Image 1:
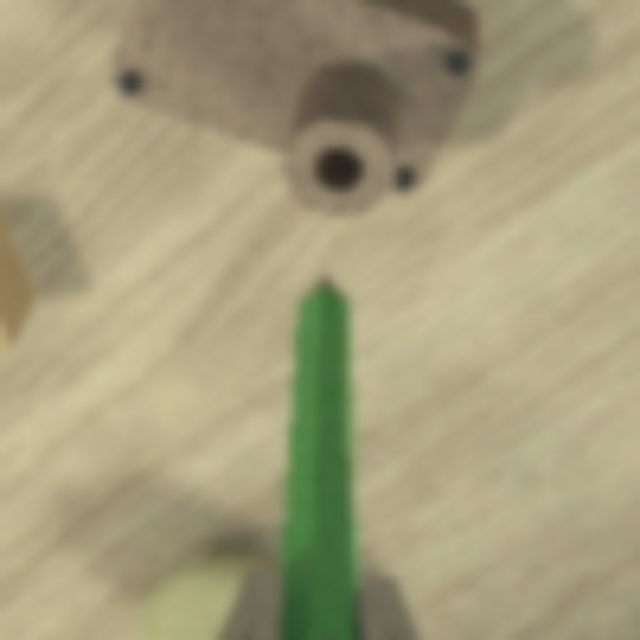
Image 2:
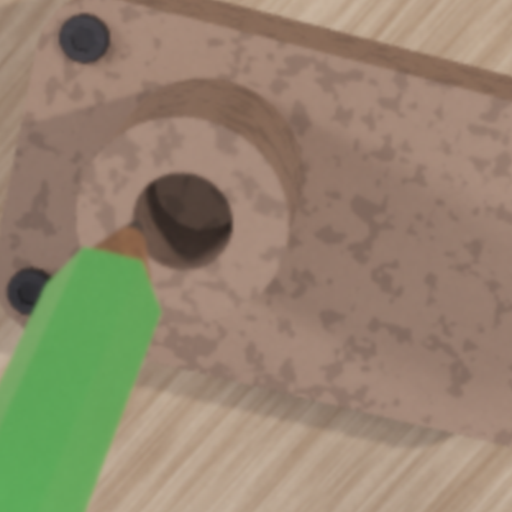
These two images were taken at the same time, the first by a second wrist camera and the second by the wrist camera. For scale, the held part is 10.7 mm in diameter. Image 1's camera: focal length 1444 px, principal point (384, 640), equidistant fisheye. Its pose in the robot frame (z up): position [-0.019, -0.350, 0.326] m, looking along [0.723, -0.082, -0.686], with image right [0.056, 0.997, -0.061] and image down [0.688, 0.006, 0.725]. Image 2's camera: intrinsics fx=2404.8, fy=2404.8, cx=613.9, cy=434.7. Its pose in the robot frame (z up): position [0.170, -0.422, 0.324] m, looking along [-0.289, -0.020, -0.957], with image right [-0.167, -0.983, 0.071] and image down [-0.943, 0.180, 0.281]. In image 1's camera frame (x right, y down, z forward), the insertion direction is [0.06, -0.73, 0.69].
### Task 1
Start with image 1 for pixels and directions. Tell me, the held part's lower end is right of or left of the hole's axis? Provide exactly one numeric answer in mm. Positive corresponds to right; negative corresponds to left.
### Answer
1.3

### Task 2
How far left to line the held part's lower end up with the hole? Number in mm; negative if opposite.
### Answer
1.3
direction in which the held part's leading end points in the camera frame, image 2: [0.00, -0.47, 0.88]
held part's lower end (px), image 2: (136, 224)
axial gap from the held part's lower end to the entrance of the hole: 32.9 mm
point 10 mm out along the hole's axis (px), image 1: (334, 192)
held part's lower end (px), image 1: (325, 277)

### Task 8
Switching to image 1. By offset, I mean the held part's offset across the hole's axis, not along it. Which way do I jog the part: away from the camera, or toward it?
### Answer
toward

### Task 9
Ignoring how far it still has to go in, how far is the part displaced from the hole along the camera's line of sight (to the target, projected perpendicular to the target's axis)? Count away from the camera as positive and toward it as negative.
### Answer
+6.2 mm
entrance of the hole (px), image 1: (338, 169)

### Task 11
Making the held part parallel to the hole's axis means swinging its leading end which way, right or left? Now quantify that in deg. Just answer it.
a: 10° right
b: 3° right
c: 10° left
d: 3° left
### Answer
b
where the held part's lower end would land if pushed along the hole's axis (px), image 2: (171, 166)
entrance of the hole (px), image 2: (182, 221)

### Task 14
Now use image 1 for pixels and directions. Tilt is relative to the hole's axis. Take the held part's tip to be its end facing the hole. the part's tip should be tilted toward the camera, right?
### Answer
yes

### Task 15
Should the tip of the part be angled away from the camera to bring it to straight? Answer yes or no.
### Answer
no
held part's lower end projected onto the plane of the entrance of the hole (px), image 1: (340, 195)

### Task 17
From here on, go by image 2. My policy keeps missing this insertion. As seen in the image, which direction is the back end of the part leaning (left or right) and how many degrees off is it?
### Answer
Left, 4 degrees

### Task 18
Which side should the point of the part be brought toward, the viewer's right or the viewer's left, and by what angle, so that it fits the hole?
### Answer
The viewer's left, 4°
